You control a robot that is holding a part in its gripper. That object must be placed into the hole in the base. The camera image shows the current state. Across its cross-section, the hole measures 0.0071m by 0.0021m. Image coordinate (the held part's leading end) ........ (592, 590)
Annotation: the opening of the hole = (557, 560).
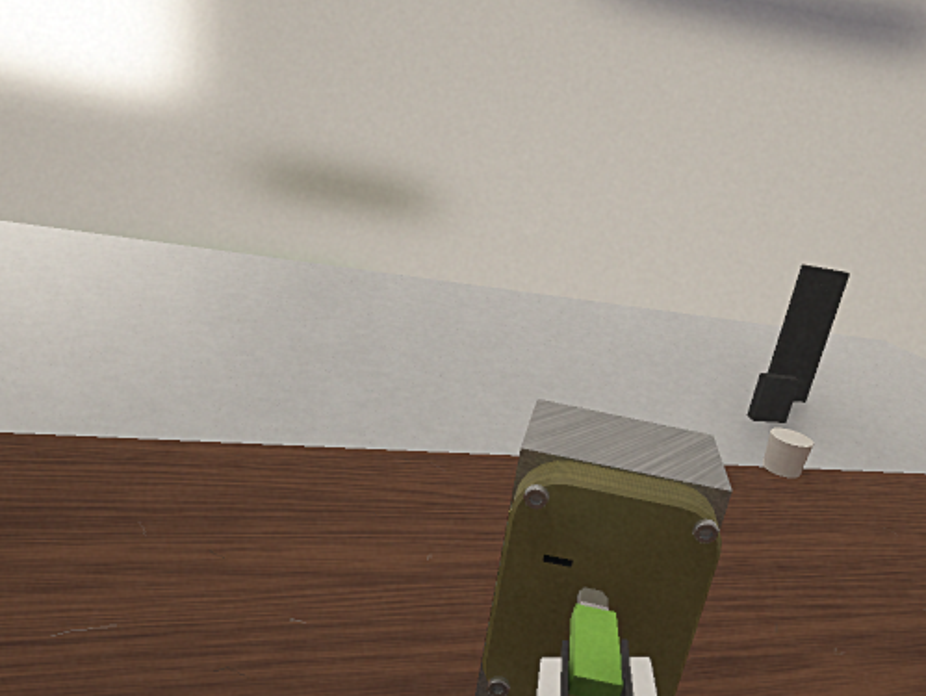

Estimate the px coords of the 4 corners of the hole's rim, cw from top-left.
(543, 554), (573, 560), (571, 567), (542, 561)
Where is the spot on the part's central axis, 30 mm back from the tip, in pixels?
(595, 689)
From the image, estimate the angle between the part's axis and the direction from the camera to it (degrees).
35°
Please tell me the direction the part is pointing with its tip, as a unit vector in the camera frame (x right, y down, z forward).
[-0.02, -0.34, 0.94]
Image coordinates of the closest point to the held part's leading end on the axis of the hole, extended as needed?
(553, 586)
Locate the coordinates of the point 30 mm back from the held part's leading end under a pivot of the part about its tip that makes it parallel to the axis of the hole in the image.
(586, 690)
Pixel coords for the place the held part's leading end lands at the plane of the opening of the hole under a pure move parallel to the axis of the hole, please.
(594, 564)
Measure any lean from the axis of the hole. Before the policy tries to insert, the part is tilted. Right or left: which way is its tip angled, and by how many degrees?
Left, 3 degrees
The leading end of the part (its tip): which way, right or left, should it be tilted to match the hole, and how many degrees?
Right, 3°
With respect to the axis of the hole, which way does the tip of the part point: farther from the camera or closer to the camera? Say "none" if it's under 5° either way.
none
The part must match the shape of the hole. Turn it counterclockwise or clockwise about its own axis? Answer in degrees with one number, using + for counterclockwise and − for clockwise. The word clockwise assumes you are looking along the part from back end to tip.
+4
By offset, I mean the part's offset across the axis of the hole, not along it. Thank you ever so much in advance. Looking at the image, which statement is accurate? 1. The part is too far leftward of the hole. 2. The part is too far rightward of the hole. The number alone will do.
2
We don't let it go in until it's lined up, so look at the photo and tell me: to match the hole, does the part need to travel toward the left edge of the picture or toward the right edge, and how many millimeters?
Toward the left edge, 8.6 mm
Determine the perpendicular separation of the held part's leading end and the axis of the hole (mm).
8.6 mm
